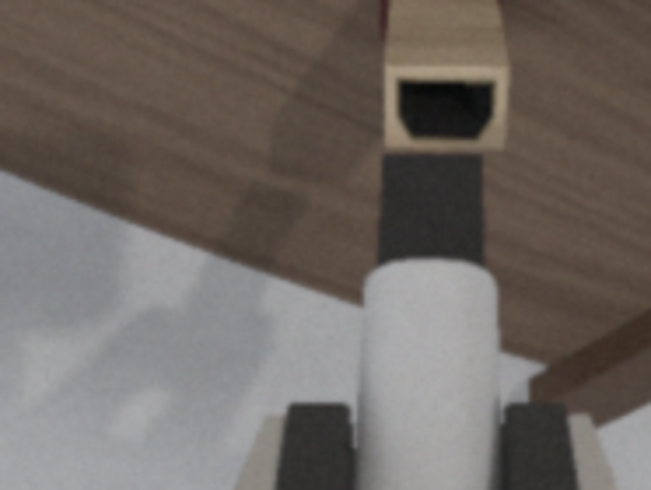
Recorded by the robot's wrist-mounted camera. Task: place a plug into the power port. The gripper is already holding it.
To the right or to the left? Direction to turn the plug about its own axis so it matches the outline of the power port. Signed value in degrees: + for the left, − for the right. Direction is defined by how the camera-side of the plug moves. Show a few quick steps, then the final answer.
Across its tip, its midline runs from [384, 173] to [480, 174]
Matched to the power port, that would run from [384, 173] to [480, 175]
So it's rolled about 1° to the left
Answer: -1
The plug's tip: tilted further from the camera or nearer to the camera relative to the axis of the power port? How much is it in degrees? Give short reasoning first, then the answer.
Tip at [432, 174]
30 mm back along its center line: [429, 381]
If it were straight, that would be at [433, 328]
The difference has a component of 62.0 px further from the camera
At about 6.72 px/mm, that's 62.0 / 6.72 = 9.2 mm
Its tail end leans asin(9.2 / 30) = 18° that way, so its tip points nearer to the camera
Answer: 18 deg nearer
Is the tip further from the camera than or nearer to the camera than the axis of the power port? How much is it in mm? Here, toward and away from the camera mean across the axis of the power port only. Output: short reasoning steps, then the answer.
Tip at [432, 174], power port at [445, 110]
Gap along the axis ≈ 8.2 mm
Pushed straight in, it lands at [432, 142]
Its miss has a component of 31.7 px further from the camera
Scale that way ≈ 6.41 px/mm
Offset = 31.7 / 6.41 = 4.9 mm
Answer: 4.9 mm further
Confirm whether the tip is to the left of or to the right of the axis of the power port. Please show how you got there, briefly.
Tip at [432, 174], power port at [445, 110]
Gap along the axis ≈ 8.2 mm
Pushed straight in, it lands at [432, 142]
Its miss has a component of 14.2 px to the left
Scale that way ≈ 7.37 px/mm
Offset = 14.2 / 7.37 = 1.9 mm
Answer: left
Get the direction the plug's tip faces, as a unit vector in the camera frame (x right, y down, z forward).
[0.02, -0.68, 0.73]
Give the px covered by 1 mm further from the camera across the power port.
6.5
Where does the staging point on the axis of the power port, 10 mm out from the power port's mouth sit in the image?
[447, 148]
